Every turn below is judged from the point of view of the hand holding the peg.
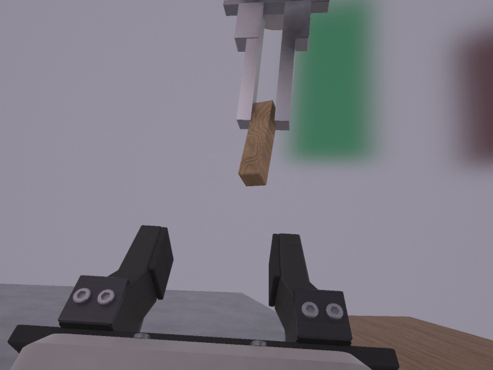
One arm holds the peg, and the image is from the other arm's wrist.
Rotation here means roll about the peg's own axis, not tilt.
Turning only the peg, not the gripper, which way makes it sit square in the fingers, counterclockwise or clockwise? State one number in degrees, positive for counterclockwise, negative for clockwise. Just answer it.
+14

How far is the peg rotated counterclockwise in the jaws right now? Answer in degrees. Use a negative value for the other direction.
-14
